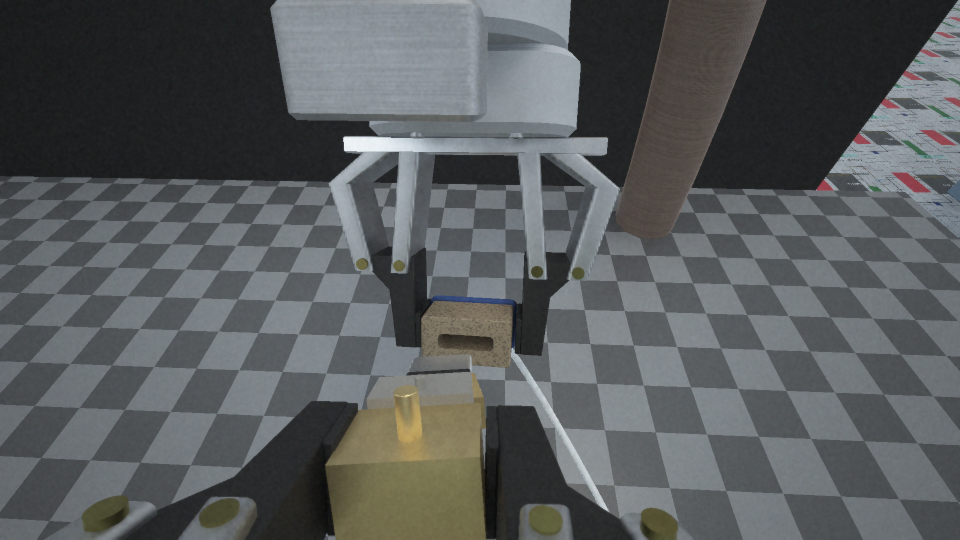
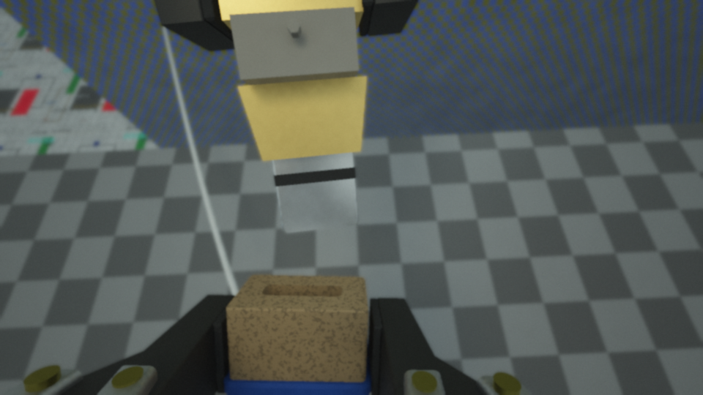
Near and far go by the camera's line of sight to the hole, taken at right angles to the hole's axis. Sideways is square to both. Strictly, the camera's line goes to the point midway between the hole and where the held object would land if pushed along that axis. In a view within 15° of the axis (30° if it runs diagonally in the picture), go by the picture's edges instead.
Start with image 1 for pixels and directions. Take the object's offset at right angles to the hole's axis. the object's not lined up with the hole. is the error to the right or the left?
to the left
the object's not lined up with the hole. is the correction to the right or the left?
to the right
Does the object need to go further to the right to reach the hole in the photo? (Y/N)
Y
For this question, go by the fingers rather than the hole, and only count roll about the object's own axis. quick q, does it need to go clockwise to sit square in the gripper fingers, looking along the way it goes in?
yes
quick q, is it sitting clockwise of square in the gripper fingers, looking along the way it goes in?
no
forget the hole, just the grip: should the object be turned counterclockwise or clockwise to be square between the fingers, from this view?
clockwise
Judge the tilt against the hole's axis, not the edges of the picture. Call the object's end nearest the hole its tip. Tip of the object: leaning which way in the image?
Left
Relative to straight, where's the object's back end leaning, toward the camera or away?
It's leaning toward the camera.
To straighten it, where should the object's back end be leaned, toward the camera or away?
It should be leaned away from the camera.
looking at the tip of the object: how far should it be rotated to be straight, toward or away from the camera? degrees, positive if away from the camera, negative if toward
-6°
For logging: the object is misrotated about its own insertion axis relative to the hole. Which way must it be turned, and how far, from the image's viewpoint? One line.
clockwise 5 degrees
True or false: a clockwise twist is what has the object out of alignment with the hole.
False
